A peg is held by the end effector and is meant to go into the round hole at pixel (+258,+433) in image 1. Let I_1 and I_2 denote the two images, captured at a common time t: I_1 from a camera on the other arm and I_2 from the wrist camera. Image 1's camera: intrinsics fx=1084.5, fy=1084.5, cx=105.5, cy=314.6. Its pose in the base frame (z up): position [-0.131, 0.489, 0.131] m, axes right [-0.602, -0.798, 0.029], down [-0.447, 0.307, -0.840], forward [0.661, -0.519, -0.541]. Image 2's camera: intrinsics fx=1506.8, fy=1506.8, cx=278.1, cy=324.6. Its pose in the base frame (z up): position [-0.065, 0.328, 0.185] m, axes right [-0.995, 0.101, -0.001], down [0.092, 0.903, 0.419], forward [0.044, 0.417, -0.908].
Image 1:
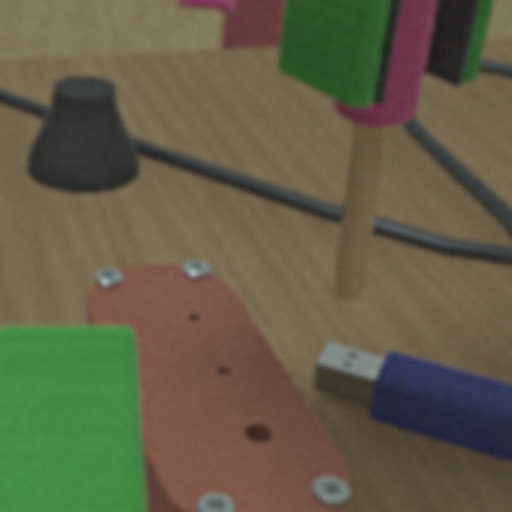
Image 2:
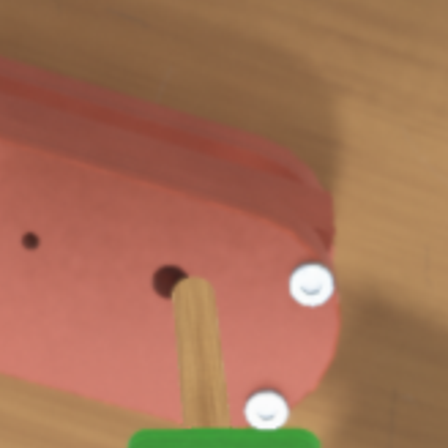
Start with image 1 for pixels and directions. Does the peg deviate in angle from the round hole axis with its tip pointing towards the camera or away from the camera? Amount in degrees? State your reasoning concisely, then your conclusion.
Tip at [346, 291]
20 mm back along its center line: [364, 171]
If it were straight, that would be at [370, 158]
The difference has a component of 11.0 px towards the camera
At about 3.22 px/mm, that's 11.0 / 3.22 = 3.4 mm
Its back end leans asin(3.4 / 20) = 10° that way, so its tip points away from the camera
=> 10° away

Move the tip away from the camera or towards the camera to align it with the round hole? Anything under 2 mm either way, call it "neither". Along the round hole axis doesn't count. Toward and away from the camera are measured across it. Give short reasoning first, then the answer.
Image 1: tip at [346, 291], round hole at [258, 433]
Image 2: tip at [193, 295], round hole at [170, 282]
Let g be the gap along the axis, d the offset away from image 1's camera, and s the offset to the right in image 1
s ≈ 9.3 mm
In image 1 it looks 21.1 mm out along the axis: 0.79 g + 0.62 d - 0.02 s = 21.1
In image 2 it looks 0.9 mm out along the axis: 0.4 g - 0.52 d - 0.76 s = 0.9
Solving: g = 24.3 mm, d = 3.4 mm
=> Towards
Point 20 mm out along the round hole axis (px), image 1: [273, 320]
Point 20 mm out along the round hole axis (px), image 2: [157, 360]
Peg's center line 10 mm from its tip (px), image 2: [199, 353]
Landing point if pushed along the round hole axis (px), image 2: [205, 206]
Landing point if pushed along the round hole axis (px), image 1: [322, 429]

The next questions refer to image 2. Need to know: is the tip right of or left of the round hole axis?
Right
